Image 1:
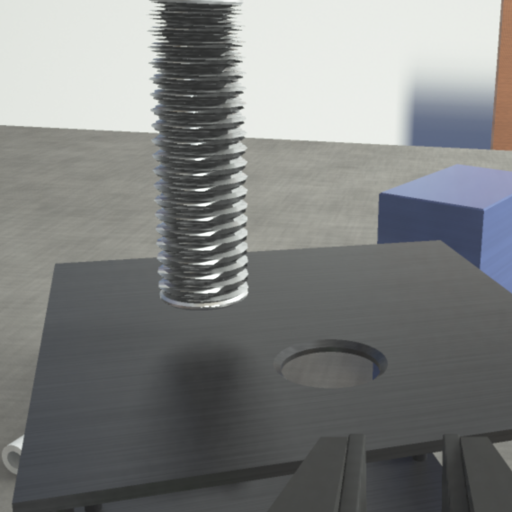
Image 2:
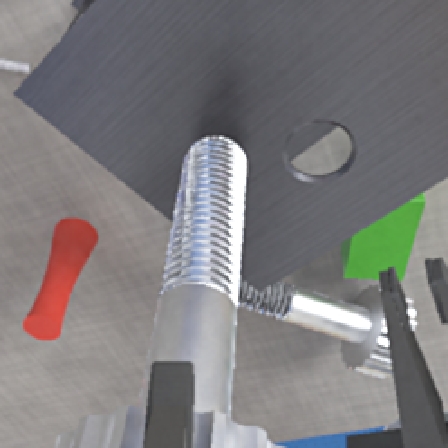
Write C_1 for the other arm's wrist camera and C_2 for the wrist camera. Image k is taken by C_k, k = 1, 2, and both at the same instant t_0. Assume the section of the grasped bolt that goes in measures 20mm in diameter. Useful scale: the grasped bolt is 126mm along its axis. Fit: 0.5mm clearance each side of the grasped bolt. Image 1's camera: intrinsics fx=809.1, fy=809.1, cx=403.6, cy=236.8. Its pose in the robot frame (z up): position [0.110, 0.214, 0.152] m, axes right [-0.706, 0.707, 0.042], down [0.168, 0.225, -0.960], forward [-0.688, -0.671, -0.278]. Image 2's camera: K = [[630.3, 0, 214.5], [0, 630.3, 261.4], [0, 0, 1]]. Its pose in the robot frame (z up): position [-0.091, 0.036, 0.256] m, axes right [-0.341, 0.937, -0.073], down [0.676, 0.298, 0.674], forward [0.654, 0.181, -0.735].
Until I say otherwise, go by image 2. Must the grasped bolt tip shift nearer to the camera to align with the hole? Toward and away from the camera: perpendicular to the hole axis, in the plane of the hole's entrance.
no
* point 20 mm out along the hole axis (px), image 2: (322, 188)
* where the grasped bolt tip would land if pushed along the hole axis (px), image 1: (205, 330)
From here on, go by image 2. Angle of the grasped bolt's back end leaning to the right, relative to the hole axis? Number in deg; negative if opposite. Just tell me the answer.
0
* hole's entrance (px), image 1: (331, 362)
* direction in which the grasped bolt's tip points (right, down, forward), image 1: [-0.04, 0.96, 0.28]
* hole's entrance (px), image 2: (319, 152)
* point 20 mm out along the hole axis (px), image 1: (332, 272)
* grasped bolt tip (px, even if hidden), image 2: (216, 162)
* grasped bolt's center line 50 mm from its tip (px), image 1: (198, 69)
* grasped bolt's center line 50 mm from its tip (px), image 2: (202, 269)
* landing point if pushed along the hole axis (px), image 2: (217, 147)
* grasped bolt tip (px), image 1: (204, 295)
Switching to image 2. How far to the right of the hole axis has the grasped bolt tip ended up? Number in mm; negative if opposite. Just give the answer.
-33.1
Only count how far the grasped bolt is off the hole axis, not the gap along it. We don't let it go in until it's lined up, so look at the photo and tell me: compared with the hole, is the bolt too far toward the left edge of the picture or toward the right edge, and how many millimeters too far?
Toward the left edge, 33.1 mm
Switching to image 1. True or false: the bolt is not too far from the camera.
False
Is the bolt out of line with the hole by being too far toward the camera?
No
